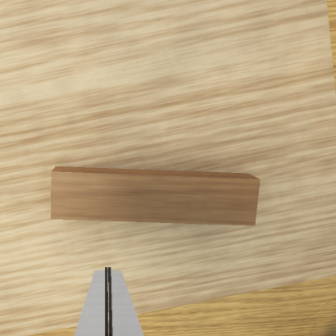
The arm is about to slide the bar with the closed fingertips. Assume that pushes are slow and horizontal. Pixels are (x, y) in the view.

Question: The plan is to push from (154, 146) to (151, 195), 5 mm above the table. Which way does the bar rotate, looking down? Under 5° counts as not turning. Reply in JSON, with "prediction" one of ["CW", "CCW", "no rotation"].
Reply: {"prediction": "no rotation"}

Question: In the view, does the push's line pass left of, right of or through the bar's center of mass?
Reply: Through it

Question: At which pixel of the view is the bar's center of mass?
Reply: (152, 195)

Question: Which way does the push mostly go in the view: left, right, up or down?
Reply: down
